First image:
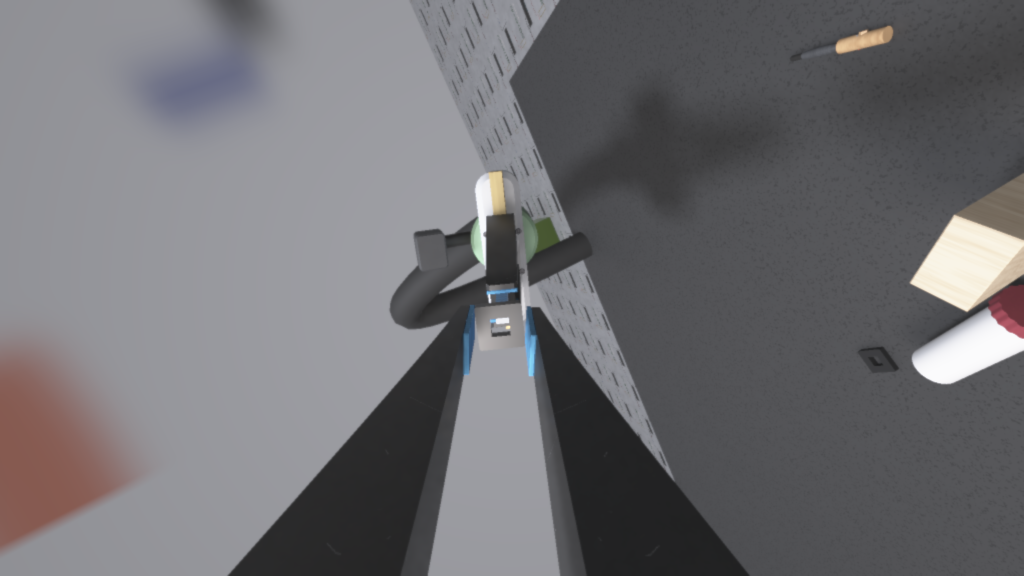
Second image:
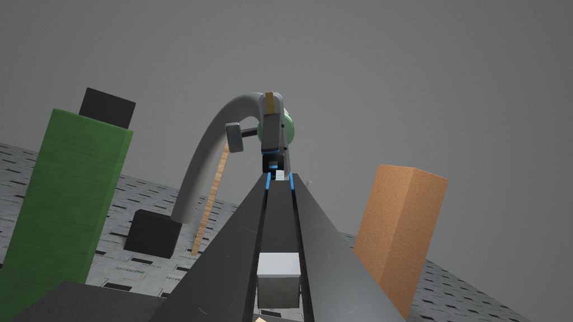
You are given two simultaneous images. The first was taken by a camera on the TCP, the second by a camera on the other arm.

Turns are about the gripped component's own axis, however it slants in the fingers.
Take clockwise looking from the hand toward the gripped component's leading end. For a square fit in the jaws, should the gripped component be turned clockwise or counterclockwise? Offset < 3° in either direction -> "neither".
Clockwise
